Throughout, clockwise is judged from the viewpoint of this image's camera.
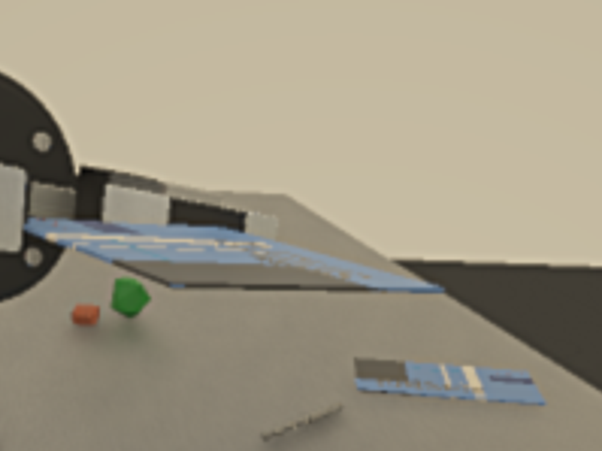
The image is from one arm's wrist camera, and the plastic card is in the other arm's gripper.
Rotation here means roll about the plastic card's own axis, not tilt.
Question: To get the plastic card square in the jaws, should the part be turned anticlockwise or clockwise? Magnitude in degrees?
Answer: Clockwise, 6 degrees
